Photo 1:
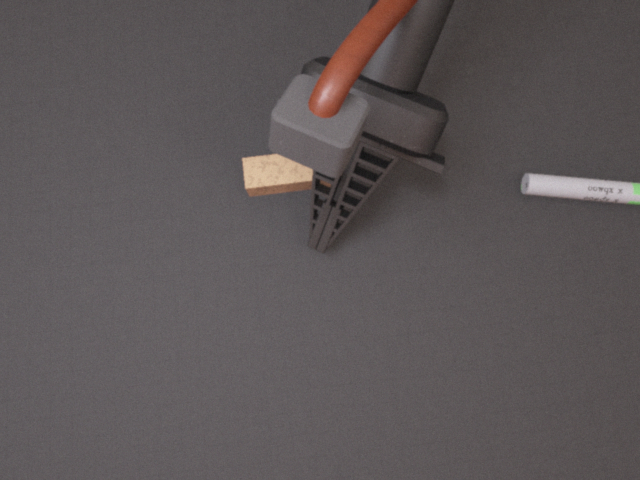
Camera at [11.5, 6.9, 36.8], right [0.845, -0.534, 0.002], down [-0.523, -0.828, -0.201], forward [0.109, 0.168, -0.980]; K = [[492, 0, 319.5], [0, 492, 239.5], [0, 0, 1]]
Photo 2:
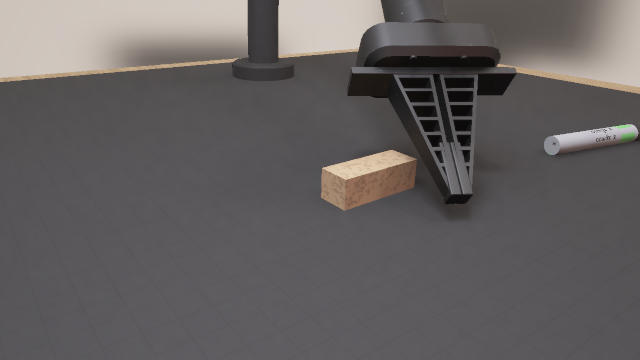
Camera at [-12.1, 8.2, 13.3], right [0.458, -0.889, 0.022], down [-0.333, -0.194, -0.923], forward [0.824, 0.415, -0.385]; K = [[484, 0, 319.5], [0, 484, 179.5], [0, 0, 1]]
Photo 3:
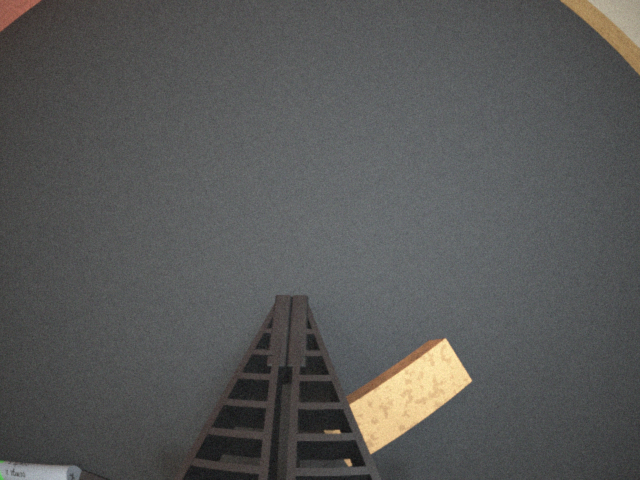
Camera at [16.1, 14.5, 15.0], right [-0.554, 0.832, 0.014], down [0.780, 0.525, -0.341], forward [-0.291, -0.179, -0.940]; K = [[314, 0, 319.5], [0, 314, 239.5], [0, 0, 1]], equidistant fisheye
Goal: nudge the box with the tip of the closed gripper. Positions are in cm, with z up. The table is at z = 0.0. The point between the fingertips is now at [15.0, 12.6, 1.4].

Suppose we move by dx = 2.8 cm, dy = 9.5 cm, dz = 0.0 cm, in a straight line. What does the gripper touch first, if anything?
The box

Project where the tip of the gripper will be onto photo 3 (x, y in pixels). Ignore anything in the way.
[434, 463]

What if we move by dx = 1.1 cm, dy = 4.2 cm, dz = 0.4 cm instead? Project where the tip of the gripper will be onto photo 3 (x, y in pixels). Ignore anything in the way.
[360, 381]
